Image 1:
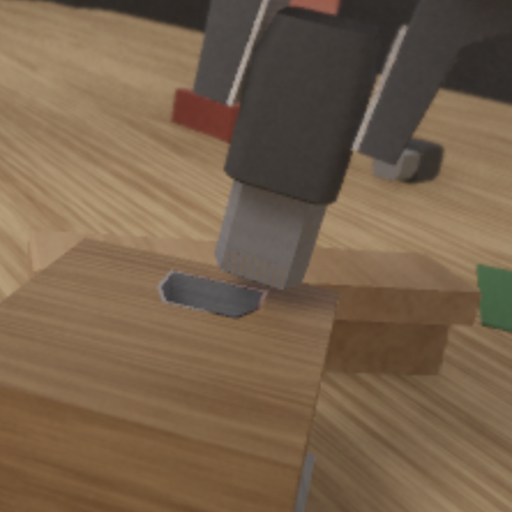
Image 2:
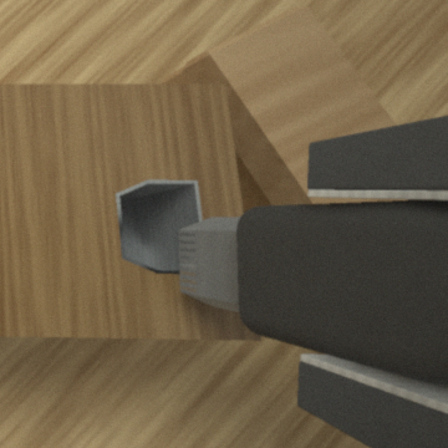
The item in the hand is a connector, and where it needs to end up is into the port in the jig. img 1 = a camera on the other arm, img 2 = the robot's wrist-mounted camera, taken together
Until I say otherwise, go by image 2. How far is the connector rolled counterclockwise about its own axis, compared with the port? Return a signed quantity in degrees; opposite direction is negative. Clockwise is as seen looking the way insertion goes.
-1
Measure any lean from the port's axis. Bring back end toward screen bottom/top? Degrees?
Toward screen top, 6°
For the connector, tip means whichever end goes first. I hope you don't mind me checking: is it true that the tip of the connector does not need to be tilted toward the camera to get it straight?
No
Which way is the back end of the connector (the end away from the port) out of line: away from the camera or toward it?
Toward it
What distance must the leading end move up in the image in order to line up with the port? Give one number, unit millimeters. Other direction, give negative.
+6.6
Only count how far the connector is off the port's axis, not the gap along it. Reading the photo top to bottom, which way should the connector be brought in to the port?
Toward the top
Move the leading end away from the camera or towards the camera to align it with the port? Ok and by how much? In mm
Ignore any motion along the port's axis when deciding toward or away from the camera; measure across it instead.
4.9 mm towards
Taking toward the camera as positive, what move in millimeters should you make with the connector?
4.9 mm
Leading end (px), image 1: x=258, y=266
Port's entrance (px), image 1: x=209, y=295
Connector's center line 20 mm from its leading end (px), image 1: x=292, y=147
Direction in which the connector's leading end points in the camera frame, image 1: [-0.18, 0.90, 0.39]
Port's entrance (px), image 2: x=160, y=226
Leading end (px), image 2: x=219, y=261
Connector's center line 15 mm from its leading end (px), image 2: x=308, y=271
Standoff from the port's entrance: 4.3 mm
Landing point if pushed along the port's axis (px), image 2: x=198, y=262
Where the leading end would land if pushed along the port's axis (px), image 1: x=254, y=292
